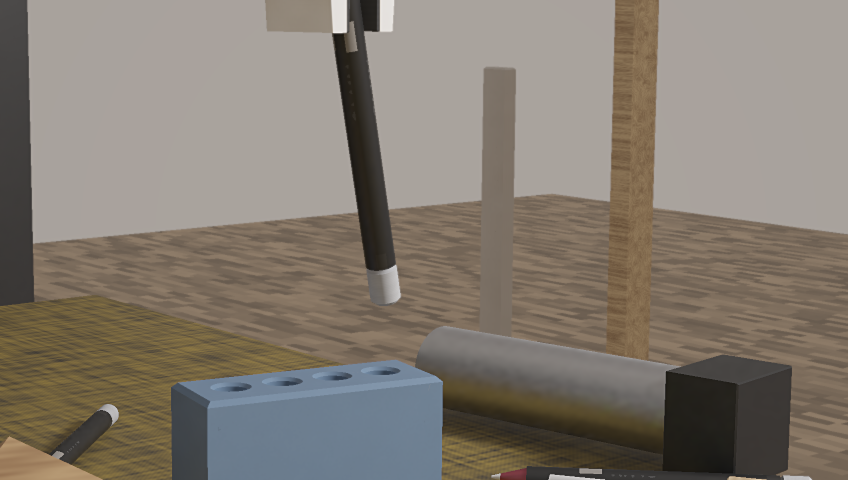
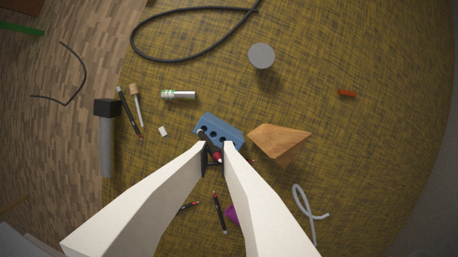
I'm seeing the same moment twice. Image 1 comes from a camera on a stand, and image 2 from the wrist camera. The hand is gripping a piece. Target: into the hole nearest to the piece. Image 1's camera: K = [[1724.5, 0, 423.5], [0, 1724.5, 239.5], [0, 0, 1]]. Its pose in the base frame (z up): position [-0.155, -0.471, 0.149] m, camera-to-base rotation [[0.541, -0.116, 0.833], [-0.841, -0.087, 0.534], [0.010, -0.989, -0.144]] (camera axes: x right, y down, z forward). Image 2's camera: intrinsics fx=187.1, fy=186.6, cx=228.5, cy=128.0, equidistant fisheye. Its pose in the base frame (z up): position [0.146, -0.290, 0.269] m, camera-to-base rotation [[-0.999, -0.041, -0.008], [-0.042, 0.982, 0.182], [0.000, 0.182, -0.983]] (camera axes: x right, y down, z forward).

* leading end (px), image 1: x=386, y=301
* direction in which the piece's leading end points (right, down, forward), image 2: [-0.28, -0.16, 0.95]
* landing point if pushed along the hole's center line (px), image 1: x=385, y=369
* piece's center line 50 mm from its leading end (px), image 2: x=207, y=143
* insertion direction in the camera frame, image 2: [0.00, -0.18, 0.98]

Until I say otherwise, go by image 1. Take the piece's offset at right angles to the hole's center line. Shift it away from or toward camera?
Toward

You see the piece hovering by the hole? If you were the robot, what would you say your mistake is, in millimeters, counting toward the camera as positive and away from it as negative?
-1.8 mm
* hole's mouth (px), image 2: x=203, y=129
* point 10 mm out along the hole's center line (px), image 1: x=380, y=328
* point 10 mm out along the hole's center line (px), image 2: x=202, y=131
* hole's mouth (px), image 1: x=380, y=370
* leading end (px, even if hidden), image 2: x=200, y=132
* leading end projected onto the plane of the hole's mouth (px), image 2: x=202, y=129

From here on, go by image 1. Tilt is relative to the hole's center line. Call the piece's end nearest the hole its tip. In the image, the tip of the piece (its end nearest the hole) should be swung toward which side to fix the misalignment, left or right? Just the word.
left

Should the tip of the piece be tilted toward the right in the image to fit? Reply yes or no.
no
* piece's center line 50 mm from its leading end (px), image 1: x=357, y=98

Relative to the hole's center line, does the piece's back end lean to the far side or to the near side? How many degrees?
near side, 14°

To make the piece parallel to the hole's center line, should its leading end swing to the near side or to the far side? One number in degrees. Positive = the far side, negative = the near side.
-14
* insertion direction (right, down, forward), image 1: [-0.01, 0.99, 0.14]
